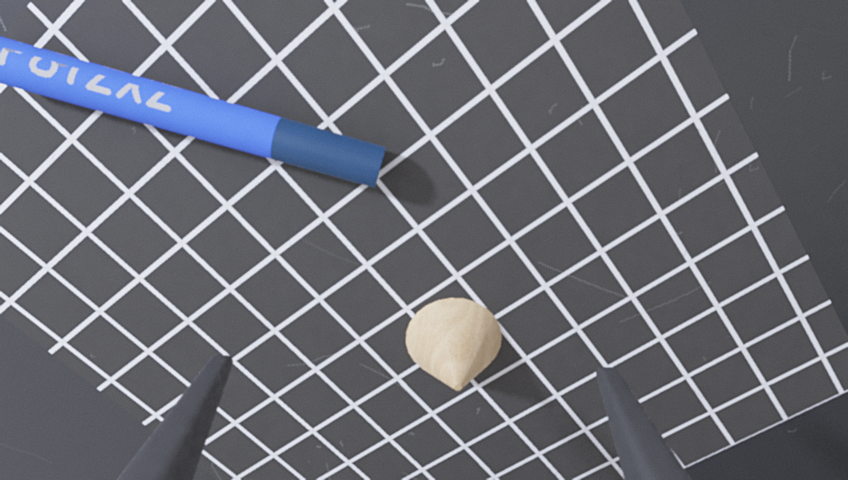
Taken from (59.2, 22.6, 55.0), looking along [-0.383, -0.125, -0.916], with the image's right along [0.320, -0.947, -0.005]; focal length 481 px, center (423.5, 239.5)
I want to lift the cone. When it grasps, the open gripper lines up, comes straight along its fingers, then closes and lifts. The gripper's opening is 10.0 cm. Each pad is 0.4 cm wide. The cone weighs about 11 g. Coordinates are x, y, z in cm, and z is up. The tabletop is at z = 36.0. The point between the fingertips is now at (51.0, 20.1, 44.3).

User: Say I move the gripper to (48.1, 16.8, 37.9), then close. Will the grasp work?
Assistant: No

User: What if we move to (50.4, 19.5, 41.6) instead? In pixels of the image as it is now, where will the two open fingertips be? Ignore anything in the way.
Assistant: (277, 330) and (578, 339)

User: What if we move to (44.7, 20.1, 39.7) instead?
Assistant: (248, 408) and (490, 415)
